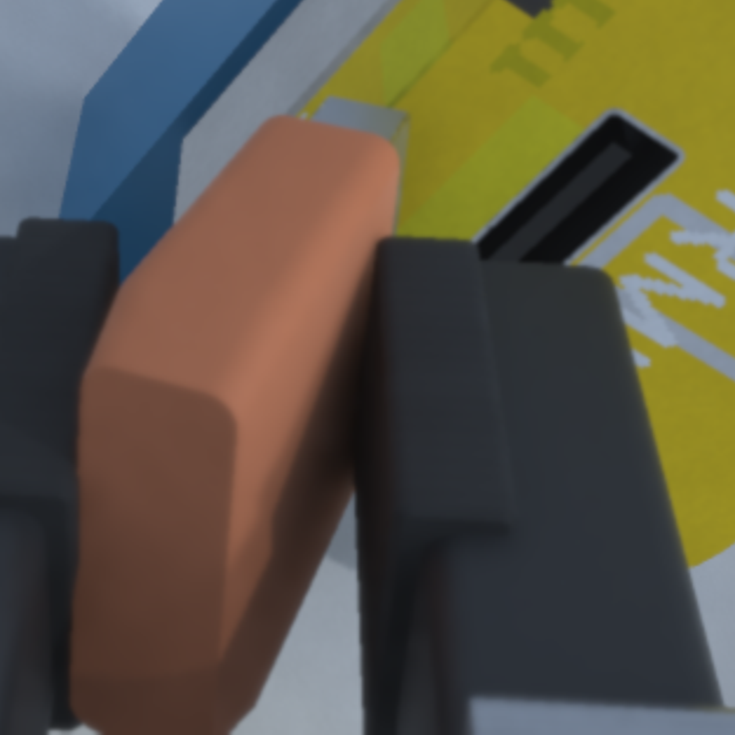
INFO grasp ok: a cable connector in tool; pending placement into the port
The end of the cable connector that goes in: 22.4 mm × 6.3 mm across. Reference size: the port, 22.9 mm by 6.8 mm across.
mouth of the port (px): (543, 230)
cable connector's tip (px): (354, 238)
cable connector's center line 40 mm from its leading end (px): (148, 573)
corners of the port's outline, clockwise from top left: (414, 299), (613, 110), (682, 155), (480, 338)
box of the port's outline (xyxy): [414, 110, 682, 338]
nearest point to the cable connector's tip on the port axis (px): (548, 256)
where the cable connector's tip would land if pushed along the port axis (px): (353, 213)
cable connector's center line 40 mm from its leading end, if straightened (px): (376, 720)
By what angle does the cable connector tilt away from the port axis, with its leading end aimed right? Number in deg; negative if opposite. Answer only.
15
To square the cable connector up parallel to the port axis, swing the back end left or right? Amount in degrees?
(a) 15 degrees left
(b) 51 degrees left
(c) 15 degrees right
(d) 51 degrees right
c
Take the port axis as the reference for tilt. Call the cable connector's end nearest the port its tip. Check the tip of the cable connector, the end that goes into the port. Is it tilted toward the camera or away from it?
Away from it
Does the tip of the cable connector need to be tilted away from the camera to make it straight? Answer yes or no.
no
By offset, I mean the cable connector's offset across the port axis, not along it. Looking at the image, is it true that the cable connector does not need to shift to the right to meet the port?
No
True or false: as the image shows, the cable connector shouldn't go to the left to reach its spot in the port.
True
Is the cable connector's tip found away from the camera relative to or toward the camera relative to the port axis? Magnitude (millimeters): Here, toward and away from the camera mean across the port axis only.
toward, 4 mm
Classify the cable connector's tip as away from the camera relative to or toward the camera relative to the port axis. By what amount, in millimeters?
toward, 4 mm
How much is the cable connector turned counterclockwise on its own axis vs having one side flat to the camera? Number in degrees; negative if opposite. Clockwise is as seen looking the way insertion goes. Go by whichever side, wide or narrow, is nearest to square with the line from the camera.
22
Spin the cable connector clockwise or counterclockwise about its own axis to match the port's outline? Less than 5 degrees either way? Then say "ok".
clockwise
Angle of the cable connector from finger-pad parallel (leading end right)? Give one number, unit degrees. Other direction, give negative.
18
